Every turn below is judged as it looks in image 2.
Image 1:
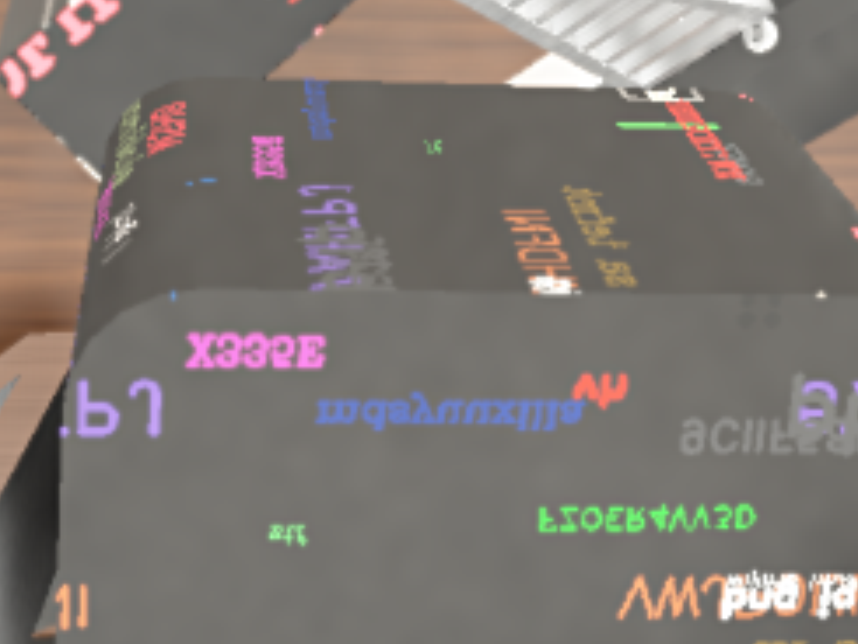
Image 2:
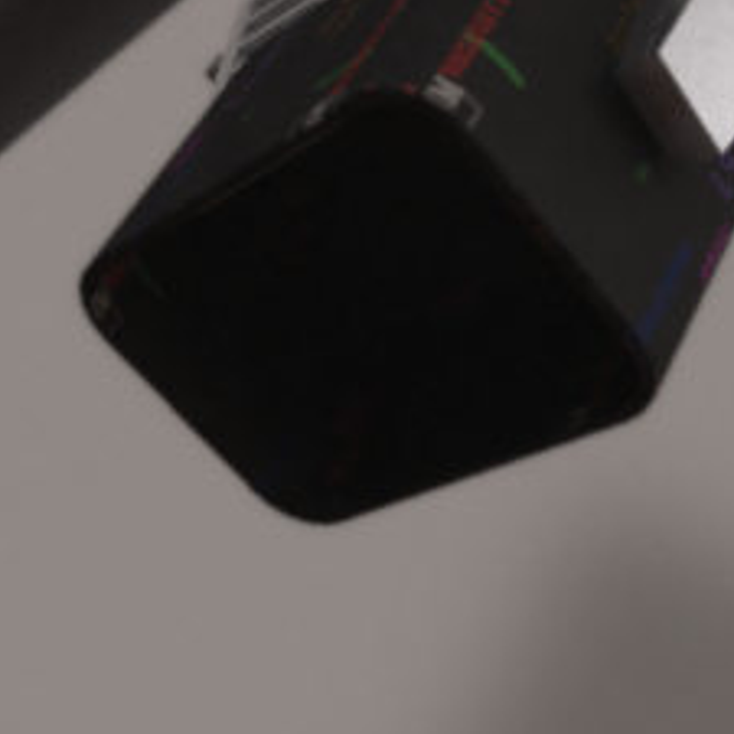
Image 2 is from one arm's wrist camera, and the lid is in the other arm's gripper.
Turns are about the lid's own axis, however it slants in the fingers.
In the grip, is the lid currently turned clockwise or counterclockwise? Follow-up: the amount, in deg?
Counterclockwise, 4°
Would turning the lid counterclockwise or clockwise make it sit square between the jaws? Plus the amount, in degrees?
Clockwise, 4°
